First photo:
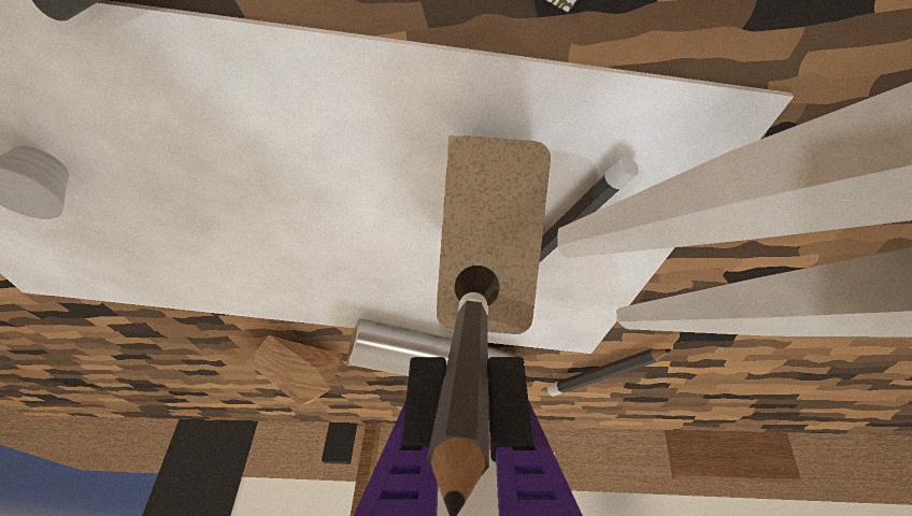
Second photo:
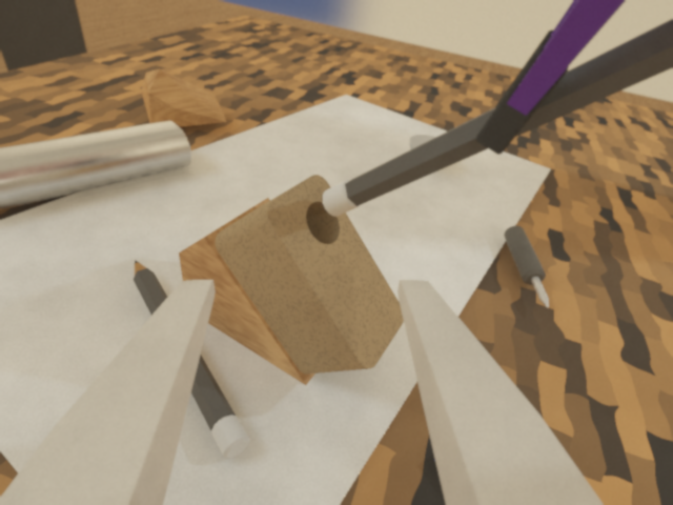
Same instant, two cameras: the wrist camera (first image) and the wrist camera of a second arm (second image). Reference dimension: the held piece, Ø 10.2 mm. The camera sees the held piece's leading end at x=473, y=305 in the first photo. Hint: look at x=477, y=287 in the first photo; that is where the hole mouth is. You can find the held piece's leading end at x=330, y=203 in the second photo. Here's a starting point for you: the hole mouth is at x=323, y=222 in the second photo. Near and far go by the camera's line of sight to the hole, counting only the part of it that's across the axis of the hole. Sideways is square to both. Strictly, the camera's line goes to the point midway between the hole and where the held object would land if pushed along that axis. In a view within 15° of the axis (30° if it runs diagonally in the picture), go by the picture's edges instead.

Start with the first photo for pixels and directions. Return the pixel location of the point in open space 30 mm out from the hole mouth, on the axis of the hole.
x=479, y=310

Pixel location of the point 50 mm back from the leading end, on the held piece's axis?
x=468, y=352

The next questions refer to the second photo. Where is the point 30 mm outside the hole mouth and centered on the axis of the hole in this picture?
x=384, y=194

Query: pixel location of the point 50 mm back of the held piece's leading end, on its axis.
x=454, y=145

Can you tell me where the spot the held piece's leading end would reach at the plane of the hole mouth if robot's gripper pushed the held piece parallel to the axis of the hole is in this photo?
x=317, y=210

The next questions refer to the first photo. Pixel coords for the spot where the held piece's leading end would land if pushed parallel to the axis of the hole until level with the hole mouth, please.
x=473, y=300

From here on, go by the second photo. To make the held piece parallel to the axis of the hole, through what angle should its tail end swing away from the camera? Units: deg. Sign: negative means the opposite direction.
-3

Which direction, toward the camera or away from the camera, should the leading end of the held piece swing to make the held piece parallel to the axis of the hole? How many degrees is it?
Away, 3 degrees

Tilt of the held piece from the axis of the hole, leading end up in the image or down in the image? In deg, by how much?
Up, 1 degree

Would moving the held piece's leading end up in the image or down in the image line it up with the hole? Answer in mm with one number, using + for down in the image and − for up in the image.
+5.1

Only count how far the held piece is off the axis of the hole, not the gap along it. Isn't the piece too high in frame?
Yes

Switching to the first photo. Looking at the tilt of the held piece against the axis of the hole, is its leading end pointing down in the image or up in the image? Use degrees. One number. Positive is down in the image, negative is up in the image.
+2

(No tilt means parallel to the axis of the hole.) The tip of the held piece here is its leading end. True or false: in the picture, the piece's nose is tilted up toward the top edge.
False
